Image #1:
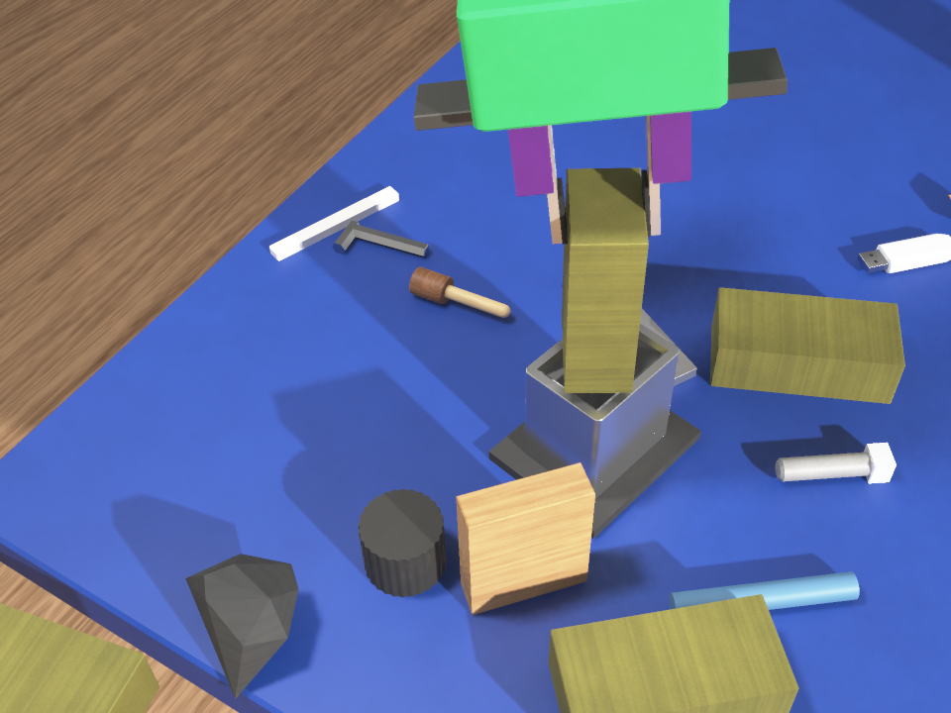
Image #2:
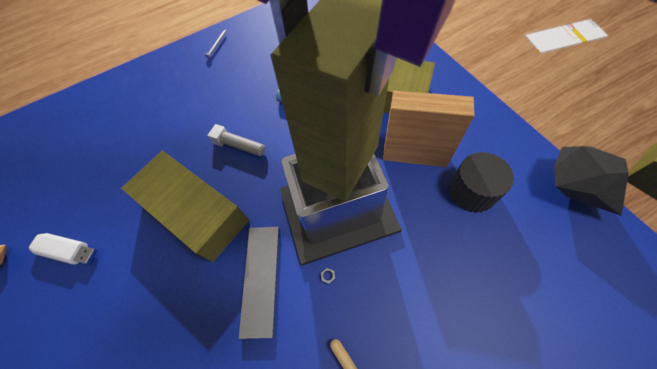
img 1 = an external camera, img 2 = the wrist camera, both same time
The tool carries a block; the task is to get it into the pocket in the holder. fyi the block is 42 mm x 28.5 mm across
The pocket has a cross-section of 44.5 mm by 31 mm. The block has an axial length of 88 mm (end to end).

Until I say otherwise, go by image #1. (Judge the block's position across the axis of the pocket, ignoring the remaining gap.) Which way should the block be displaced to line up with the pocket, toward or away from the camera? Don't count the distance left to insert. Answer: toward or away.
away
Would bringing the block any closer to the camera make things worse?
Yes
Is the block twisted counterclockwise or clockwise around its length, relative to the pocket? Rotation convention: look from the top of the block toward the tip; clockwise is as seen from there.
counterclockwise
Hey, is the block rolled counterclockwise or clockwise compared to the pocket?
counterclockwise
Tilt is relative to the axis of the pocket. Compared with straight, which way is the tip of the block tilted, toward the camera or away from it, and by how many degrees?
Away from the camera, 2°
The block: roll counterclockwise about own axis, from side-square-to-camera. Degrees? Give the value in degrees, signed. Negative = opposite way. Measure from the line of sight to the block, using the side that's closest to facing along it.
6
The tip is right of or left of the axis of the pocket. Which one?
left
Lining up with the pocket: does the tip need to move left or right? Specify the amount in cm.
right, 0.33 cm
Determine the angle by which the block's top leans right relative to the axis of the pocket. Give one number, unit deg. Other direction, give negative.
-1
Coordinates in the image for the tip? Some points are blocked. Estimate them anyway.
x=595, y=355
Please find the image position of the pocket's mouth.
x=603, y=359
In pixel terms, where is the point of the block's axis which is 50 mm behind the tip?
x=601, y=275
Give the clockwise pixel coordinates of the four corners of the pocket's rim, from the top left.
x=543, y=369, x=608, y=315, x=662, y=350, x=597, y=406
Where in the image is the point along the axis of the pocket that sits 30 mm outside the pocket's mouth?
x=607, y=312
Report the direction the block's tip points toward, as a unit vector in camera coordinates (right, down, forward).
[0.04, 0.64, 0.77]
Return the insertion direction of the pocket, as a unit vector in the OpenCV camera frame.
[0.02, 0.67, 0.74]
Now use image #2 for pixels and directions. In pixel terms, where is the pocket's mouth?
x=333, y=172
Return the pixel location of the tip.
x=340, y=164
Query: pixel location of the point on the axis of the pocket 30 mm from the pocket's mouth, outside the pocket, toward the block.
x=329, y=145
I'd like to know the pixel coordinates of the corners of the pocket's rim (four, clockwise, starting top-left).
x=292, y=162, x=358, y=141, x=376, y=182, x=305, y=205
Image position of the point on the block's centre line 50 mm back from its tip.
x=339, y=105
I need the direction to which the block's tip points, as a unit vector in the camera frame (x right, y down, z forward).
[0.05, 0.47, 0.88]
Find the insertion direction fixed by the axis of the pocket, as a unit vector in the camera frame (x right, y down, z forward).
[0.08, 0.44, 0.89]
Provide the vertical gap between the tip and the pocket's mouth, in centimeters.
0.70 cm
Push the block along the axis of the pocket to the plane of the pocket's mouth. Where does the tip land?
x=341, y=169
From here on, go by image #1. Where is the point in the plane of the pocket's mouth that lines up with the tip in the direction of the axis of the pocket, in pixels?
x=594, y=366
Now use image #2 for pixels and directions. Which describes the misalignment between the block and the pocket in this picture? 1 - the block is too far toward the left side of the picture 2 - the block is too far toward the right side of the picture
2
